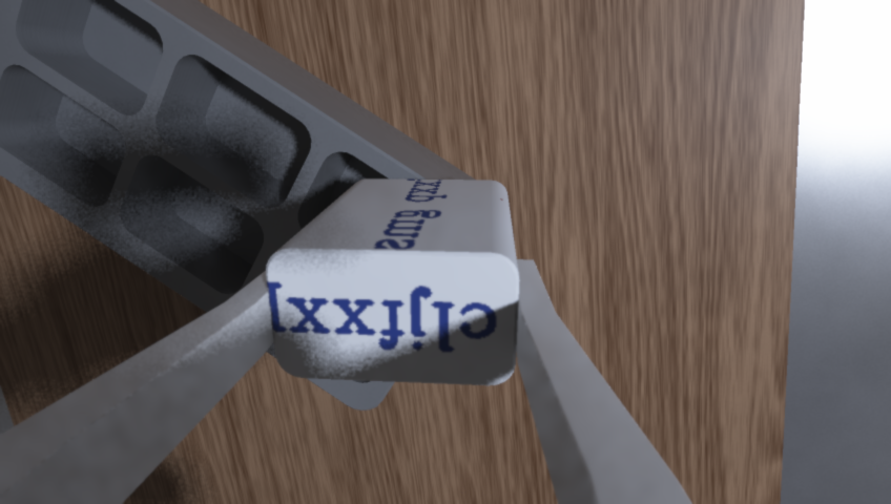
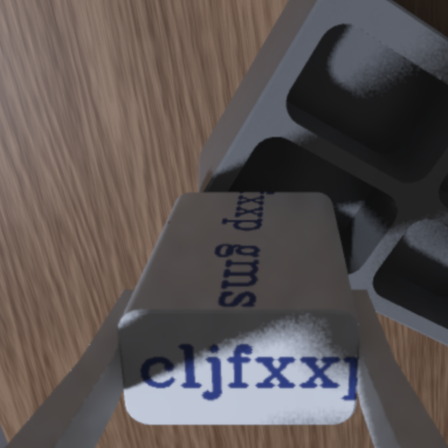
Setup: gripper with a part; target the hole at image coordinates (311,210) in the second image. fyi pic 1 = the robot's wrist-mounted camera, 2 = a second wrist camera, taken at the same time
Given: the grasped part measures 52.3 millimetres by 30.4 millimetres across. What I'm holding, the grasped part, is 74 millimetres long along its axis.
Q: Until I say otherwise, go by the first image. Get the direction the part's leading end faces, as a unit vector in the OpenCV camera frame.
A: [0.08, -0.31, 0.95]
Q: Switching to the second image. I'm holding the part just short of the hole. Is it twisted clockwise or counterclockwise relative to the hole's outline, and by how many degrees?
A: Counterclockwise, 31 degrees.
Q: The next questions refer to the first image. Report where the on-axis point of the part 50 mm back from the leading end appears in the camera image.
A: (407, 278)
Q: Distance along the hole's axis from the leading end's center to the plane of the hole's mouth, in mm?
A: 7.1 mm
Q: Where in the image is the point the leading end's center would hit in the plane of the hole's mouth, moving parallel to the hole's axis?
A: (433, 218)
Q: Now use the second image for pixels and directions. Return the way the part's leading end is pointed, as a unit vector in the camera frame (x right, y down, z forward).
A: [0.00, -0.34, 0.94]
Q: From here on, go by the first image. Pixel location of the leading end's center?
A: (429, 223)
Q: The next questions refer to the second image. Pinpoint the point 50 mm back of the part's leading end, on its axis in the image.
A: (245, 313)
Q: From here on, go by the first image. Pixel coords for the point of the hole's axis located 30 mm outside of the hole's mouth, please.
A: (347, 250)
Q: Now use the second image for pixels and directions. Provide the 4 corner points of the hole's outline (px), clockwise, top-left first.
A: (266, 127), (406, 204), (350, 282), (213, 215)
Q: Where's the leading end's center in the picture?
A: (254, 233)
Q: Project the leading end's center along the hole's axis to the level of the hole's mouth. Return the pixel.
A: (252, 224)
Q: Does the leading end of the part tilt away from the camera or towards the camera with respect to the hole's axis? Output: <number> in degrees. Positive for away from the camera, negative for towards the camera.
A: +5
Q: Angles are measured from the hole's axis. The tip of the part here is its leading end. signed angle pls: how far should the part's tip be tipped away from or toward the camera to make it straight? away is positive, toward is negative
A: -5°
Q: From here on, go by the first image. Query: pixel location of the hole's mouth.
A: (377, 228)
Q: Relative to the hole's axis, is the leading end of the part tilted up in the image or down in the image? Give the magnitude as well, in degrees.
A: up, 3 degrees
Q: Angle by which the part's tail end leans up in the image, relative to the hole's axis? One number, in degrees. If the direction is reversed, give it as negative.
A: -3
